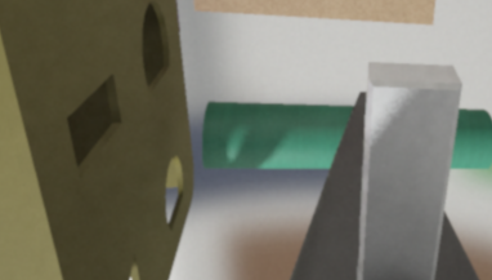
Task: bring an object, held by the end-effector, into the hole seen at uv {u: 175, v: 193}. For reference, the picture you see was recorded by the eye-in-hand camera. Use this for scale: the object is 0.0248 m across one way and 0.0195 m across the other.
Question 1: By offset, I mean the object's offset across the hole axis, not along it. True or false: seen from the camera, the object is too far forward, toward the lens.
True

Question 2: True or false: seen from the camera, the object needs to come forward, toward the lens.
False

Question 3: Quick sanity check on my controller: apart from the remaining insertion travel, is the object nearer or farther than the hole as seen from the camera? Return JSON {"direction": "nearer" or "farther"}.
{"direction": "nearer"}

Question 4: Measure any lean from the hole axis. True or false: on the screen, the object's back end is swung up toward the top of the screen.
False

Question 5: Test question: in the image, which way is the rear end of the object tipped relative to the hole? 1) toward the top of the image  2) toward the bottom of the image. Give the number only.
2

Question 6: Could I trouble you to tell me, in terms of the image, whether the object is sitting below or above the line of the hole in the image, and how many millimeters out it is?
Above, 20.3 mm

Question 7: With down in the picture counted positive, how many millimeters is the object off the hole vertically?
-20.3 mm

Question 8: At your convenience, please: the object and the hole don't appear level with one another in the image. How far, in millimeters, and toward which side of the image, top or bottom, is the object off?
Toward the top, 20.3 mm
